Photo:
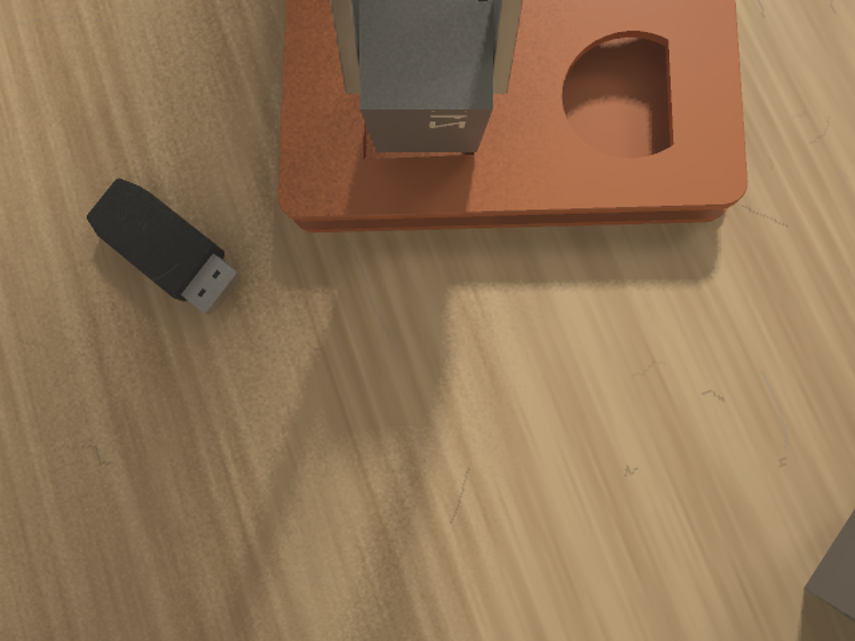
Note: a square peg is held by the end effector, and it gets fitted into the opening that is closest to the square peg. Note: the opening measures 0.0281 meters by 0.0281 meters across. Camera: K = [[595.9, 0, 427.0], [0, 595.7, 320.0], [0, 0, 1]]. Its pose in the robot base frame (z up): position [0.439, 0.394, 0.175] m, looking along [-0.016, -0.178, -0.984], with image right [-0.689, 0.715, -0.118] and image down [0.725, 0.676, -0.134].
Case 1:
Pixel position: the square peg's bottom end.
(426, 101)

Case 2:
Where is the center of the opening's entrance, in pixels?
(418, 104)

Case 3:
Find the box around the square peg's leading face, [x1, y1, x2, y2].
[375, 49, 477, 152]

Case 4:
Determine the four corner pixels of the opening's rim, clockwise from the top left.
(365, 56), (473, 49), (473, 154), (363, 159)

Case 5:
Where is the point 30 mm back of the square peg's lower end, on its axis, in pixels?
(426, 53)

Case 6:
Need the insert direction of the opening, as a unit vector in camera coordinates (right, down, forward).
[0.12, 0.13, 0.98]

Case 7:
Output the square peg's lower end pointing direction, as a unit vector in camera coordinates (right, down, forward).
[0.00, -0.06, 1.00]

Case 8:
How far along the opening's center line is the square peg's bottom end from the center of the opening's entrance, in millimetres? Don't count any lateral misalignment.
5.6 mm

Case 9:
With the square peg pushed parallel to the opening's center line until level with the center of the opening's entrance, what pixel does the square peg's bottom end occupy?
(429, 112)

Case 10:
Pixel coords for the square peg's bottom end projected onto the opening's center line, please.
(415, 93)

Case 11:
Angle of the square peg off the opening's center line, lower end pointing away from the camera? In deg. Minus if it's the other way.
+13

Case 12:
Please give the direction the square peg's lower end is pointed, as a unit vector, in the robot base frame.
[-0.06, -0.22, -0.97]

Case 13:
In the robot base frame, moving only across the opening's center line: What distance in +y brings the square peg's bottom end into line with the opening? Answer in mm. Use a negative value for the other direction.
-3.5

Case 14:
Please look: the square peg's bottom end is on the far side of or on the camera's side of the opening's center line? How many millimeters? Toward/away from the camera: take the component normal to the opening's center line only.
camera's side, 2.8 mm

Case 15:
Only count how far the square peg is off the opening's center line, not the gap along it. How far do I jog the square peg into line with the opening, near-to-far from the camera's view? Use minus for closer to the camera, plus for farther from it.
+2.8 mm

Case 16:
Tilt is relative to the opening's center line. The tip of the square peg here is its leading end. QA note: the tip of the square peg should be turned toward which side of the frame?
Right

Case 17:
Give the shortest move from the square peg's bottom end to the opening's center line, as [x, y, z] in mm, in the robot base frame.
[0.3, -3.5, 0.0]
